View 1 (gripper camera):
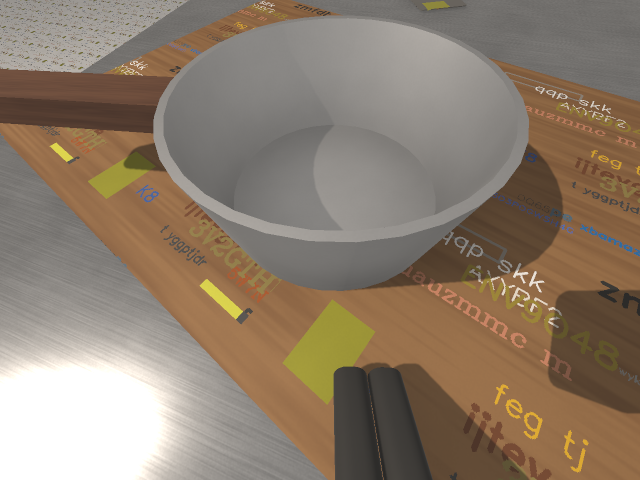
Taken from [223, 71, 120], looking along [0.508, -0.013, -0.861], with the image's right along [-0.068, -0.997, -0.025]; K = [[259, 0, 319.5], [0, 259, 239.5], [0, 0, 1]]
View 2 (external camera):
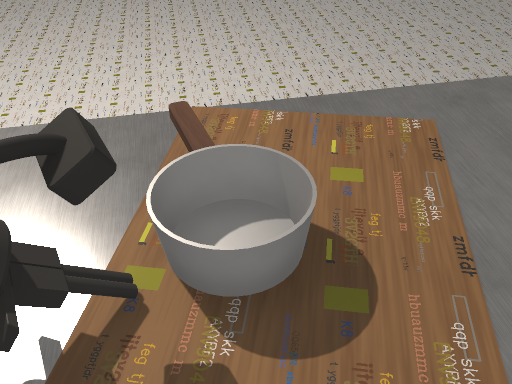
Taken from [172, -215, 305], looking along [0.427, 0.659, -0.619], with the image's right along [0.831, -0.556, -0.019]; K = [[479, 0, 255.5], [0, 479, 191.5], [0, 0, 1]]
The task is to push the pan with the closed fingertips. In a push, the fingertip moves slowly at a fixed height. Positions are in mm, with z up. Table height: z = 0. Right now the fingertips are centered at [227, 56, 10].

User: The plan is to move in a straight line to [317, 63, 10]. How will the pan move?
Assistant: It slides along with almost no turn.

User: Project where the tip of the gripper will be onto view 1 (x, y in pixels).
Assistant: [326, 194]

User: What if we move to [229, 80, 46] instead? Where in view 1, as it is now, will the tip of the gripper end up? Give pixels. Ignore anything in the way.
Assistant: [290, 365]
